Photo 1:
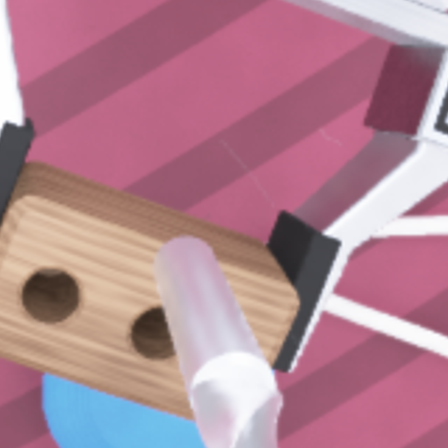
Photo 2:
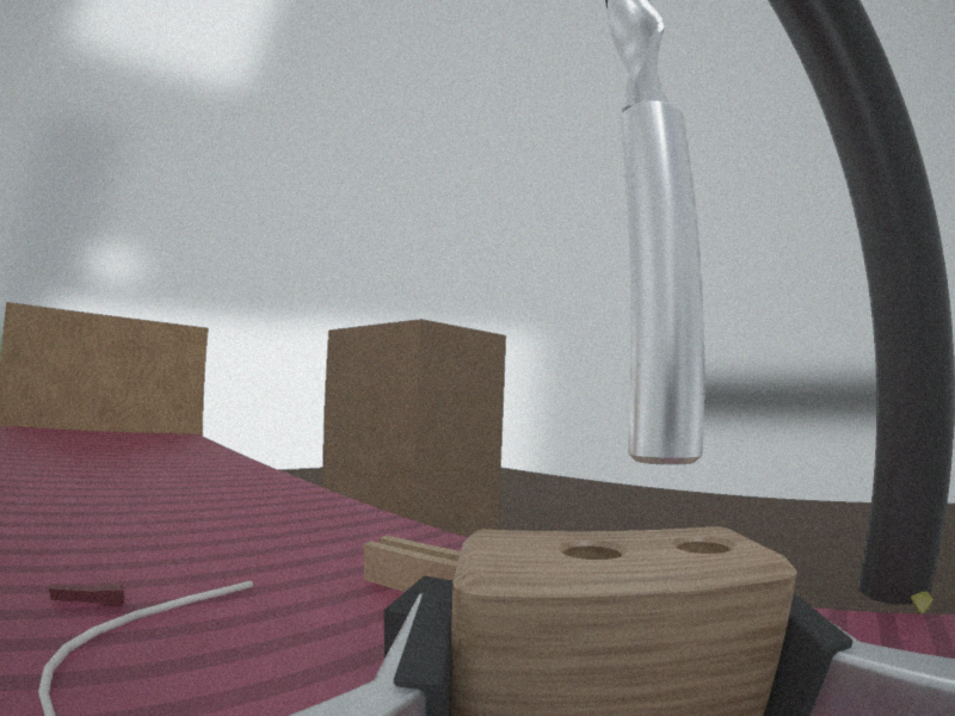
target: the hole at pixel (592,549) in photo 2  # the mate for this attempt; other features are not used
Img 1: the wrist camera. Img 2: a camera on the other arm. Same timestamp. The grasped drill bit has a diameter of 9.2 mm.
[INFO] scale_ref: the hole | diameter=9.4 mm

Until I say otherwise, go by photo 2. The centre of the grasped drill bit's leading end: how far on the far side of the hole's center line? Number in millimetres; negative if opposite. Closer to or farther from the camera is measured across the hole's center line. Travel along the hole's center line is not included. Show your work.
Photo 2: leading end at (664, 461), hole at (592, 549)
Photo 1: leading end at (183, 264), hole at (160, 335)
Let g be the gap along the axis, d the offset away from photo 2's camera, and s the offset to the right in photo 2
s ≈ 9.1 mm
In photo 2 it looks 10.8 mm out along the axis: 0.96 g + 0.28 d - 0.02 s = 10.8
In photo 1 it looks 5.9 mm across the axis (right is positive): -0.79 d - 0.61 s = 5.9
Solving: g = 15.7 mm, d = -14.5 mm
=> -14.5

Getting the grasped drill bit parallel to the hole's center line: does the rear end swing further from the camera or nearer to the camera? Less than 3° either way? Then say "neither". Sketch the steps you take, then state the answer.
If it were straight, the grasped drill bit would be seen about 84° from end-on
It's seen about 84° from end-on
Its rear end leans 84 - 84 = 0°
=> neither

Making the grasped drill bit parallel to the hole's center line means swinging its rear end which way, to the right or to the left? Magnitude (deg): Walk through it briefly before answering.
Leading end at (664, 461)
50 mm back along its center line: (649, 99)
If it were straight, that would be at (649, 99)
The difference has a component of 0.0 px to the right
At about 6.75 px/mm, that's 0.0 / 6.75 = 0.0 mm
Its rear end leans asin(0.0 / 50) = 0° that way
=> 0°
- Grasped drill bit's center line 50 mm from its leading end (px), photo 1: (238, 407)
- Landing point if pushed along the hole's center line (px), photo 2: (654, 584)
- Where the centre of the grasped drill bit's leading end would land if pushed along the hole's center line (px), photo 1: (172, 235)

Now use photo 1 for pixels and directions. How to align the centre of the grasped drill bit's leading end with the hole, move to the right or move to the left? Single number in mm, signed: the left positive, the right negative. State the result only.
6.7

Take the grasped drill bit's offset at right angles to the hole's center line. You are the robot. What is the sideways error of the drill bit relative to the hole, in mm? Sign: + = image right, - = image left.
+6.7 mm
